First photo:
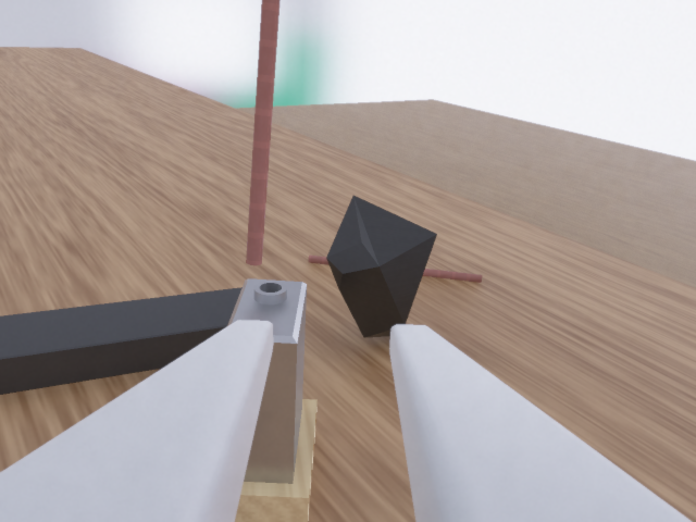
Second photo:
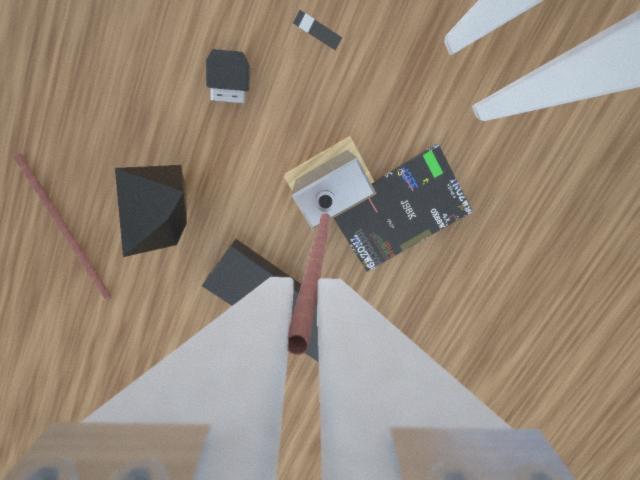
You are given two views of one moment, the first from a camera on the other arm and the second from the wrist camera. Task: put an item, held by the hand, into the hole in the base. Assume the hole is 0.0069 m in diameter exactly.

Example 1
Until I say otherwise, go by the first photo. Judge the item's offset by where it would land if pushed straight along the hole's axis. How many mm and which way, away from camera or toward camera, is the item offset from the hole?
4 mm away from the camera.
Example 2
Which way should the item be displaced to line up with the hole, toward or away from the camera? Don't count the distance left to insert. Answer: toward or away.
toward
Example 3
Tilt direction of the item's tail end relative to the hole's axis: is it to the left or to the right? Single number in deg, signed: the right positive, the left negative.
3.7
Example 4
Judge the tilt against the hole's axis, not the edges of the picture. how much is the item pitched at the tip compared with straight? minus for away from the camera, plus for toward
+3.8°
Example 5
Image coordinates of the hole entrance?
(270,287)
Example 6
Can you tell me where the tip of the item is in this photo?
(253,262)
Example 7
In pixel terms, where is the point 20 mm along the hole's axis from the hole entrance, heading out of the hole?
(271,227)
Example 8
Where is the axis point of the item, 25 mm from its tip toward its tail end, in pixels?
(259,183)
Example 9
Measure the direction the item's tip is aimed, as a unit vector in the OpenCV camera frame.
[-0.12, 0.93, 0.34]
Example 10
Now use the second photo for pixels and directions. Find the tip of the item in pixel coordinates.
(325,218)
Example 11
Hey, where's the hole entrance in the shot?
(325,201)
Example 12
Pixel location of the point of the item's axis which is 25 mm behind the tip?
(322,232)
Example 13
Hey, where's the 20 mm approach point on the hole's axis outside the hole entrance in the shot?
(327,211)
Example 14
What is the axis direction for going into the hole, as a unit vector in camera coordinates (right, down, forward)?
[-0.02, -0.30, 0.95]
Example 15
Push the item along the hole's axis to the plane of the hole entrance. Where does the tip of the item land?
(325,214)
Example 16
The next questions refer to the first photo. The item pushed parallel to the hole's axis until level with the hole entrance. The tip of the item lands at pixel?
(254,281)
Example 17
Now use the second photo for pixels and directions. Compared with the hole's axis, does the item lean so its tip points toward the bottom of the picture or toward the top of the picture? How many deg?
0.6° down
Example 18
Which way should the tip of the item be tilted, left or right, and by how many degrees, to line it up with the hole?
Left, 5.2 degrees
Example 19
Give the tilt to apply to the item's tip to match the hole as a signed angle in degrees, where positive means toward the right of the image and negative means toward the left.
-5.2°
